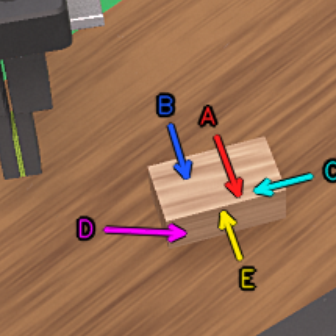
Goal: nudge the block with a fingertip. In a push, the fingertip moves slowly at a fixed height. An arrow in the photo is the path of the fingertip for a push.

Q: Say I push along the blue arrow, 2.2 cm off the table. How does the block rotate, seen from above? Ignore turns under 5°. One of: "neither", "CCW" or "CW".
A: CCW
